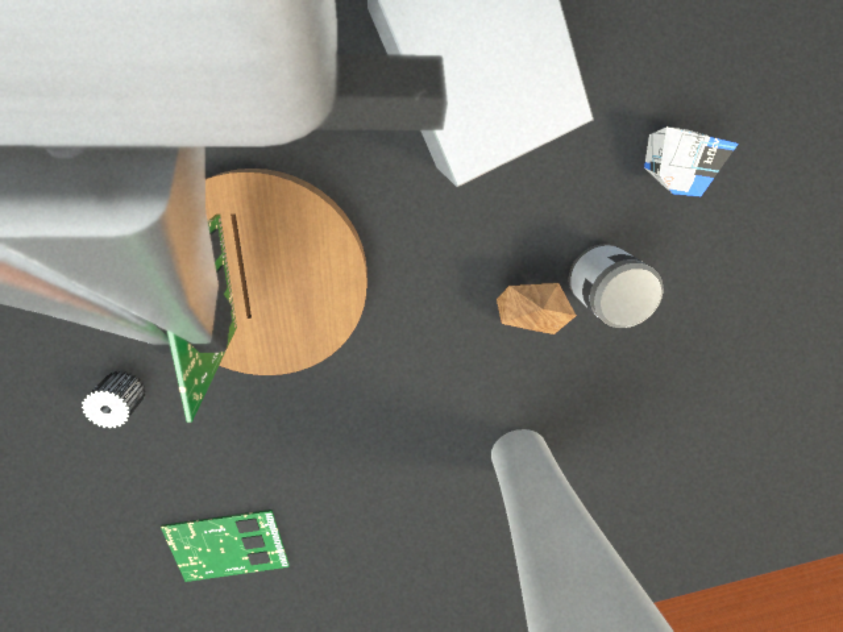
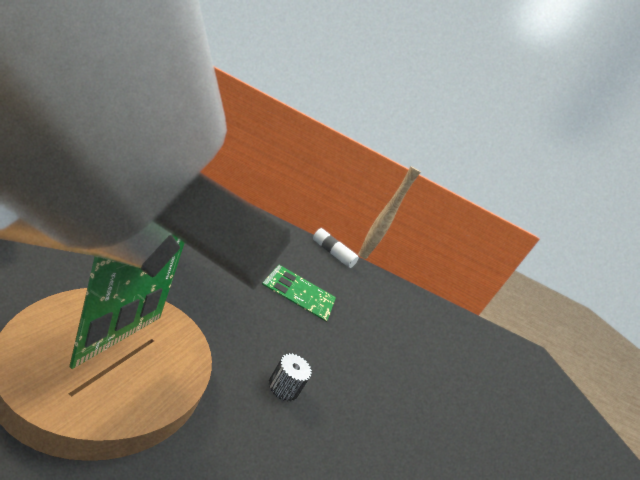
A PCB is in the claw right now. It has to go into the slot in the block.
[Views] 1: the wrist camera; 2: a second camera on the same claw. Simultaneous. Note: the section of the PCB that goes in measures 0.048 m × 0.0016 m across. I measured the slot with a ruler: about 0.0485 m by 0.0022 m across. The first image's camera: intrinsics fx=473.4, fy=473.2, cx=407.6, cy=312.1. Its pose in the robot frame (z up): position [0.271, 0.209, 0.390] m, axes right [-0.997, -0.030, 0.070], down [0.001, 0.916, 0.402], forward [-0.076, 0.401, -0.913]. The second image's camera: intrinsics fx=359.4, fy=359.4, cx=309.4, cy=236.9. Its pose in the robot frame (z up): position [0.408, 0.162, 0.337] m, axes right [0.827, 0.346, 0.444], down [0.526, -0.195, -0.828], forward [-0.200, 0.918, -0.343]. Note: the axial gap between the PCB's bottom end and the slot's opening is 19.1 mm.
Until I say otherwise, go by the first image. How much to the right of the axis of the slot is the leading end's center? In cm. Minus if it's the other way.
-0.04
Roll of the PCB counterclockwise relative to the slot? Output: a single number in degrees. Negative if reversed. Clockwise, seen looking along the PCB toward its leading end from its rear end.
-1.0
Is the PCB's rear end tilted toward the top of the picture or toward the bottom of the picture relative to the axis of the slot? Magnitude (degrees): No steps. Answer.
0.3 deg up
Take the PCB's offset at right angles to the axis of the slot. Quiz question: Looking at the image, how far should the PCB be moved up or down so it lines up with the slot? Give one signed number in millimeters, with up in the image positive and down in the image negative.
-4.2 mm
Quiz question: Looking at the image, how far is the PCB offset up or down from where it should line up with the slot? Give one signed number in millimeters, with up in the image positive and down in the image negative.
+4.2 mm
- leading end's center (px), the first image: x=227, y=273
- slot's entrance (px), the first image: x=241, y=268
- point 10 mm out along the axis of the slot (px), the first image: x=235, y=275
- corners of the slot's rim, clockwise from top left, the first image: x=230, y=213, x=235, y=213, x=251, y=318, x=247, y=318
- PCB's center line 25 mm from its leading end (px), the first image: x=211, y=296
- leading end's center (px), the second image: x=120, y=339
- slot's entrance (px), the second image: x=116, y=364
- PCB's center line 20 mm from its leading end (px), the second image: x=130, y=304
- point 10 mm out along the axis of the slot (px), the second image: x=122, y=348
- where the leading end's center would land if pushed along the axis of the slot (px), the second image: x=110, y=369
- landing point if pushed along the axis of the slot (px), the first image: x=239, y=259
